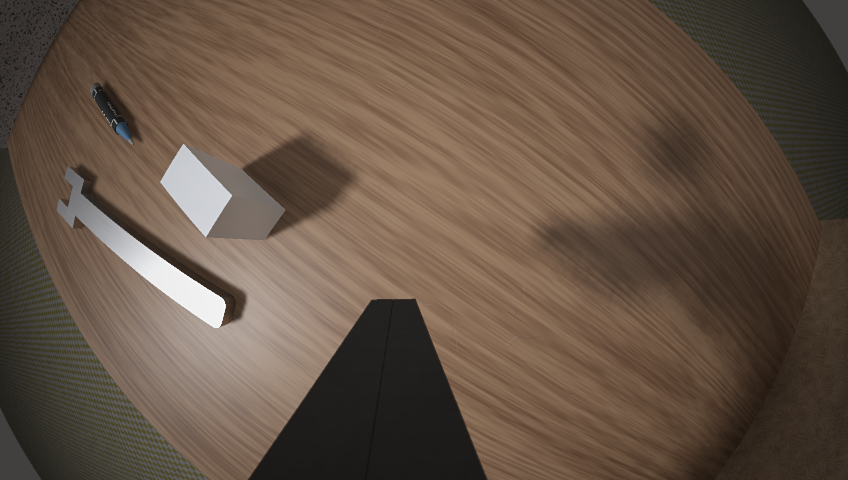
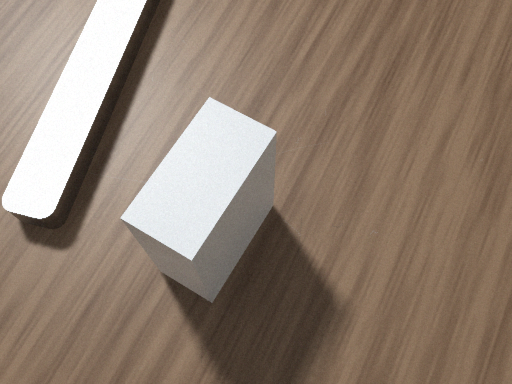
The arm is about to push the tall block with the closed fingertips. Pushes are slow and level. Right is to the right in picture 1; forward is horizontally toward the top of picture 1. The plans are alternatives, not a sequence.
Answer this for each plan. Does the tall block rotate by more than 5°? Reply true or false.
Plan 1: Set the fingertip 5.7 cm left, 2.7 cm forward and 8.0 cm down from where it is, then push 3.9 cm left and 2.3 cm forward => true
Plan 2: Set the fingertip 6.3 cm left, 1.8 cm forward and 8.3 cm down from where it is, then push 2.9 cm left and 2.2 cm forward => false
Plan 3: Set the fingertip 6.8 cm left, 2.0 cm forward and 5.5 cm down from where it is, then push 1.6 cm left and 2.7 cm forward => true
